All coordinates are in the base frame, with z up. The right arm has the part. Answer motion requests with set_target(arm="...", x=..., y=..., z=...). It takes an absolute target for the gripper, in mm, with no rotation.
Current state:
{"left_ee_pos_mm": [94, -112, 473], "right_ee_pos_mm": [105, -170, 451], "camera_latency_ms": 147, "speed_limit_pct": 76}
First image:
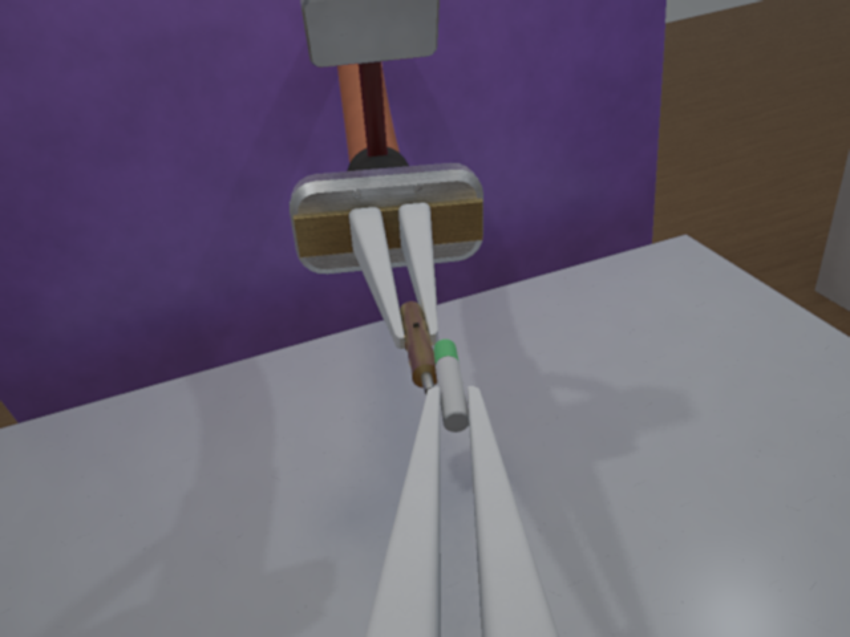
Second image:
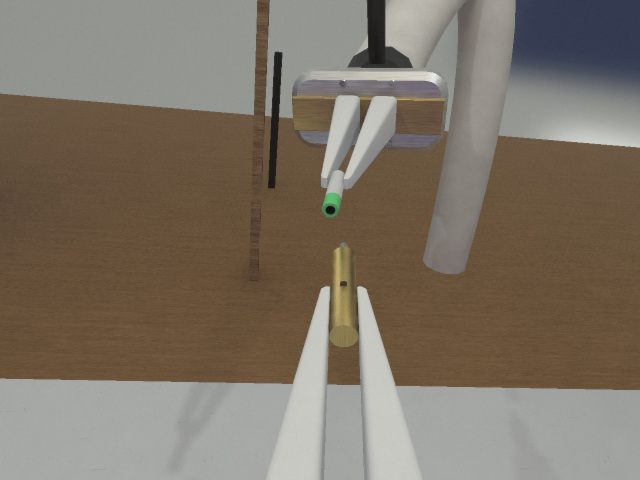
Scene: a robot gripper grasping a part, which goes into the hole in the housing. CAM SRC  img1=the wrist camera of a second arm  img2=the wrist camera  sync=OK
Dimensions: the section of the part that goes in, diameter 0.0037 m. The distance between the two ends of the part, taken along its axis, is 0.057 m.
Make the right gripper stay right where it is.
set_target(arm="right", x=105, y=-170, z=451)
